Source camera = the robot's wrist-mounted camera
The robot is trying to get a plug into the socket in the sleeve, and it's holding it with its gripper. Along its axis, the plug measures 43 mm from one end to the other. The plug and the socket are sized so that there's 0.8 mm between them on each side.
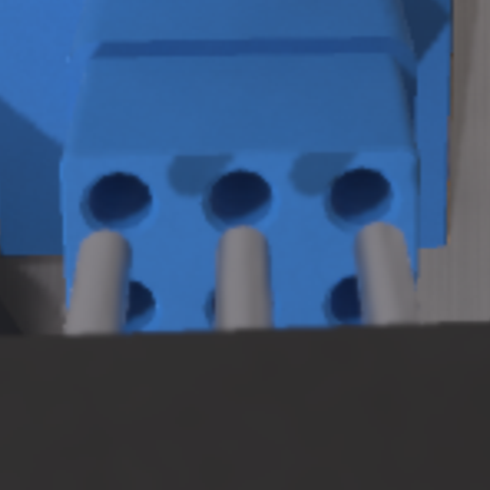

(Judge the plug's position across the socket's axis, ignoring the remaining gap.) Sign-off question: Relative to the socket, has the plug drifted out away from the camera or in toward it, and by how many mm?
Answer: In toward the camera, 5 mm
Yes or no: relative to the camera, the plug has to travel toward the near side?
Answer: No
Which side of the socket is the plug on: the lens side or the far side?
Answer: the lens side
